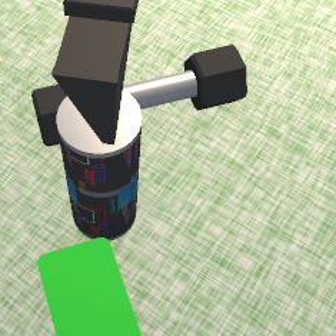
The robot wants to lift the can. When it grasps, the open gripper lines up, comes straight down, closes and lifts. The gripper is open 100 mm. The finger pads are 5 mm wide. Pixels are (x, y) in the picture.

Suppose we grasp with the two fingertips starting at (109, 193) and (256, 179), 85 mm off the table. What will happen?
A finger hits the can on the way in.
